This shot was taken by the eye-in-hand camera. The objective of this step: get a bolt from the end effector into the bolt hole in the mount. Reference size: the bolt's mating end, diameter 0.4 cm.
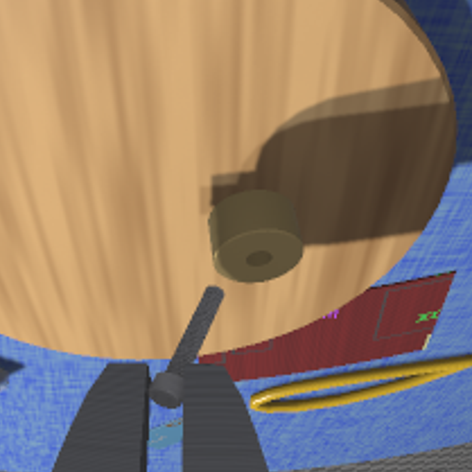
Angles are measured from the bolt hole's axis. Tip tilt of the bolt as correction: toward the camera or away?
As correction, the tip should be tilted 12° toward the camera.

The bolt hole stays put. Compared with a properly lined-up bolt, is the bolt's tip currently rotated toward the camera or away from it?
The tip is rotated 12° away from the camera.

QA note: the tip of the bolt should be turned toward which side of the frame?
Left

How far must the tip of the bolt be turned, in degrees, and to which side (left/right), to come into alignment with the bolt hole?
23 degrees, left

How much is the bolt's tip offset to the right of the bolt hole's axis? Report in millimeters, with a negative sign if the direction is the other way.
-10

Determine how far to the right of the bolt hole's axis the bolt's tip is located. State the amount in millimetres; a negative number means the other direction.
-10
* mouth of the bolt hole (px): (258, 258)
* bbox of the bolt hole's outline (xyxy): [245, 250, 272, 266]
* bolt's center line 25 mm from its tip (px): (168, 390)
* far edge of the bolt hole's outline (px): (259, 266)
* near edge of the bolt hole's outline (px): (258, 251)
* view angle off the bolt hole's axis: 55 degrees

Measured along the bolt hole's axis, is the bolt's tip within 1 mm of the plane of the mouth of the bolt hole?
no
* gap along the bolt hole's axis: 7 mm
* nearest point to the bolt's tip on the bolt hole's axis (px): (264, 288)
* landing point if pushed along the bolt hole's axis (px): (211, 261)
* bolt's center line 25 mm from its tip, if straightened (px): (229, 406)
